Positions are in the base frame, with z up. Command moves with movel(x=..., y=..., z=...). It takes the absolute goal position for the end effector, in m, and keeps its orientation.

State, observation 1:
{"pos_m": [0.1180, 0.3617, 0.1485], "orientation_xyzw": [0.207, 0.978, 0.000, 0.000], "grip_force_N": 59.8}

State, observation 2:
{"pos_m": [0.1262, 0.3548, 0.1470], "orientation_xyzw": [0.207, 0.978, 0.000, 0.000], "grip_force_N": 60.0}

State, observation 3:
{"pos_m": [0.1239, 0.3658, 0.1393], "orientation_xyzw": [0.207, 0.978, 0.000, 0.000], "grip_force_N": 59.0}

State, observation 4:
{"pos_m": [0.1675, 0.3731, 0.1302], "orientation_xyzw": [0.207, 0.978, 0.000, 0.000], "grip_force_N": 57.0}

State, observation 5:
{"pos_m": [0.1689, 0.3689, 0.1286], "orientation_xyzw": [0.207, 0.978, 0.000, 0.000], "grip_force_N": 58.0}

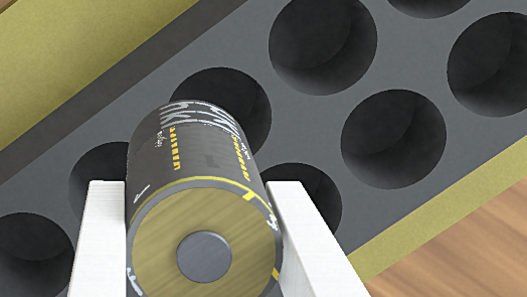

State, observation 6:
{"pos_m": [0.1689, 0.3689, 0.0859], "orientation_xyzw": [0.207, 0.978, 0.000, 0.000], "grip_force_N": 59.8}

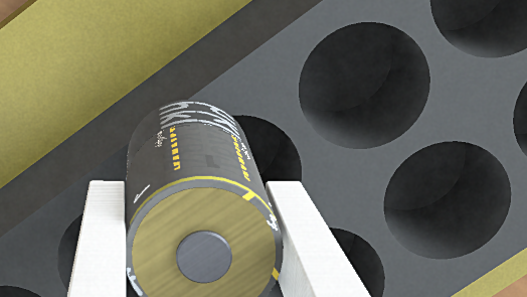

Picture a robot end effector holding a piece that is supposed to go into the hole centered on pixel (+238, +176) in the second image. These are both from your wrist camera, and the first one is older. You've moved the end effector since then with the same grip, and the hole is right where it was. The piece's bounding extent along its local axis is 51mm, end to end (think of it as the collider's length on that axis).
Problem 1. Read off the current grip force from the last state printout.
59.8 N
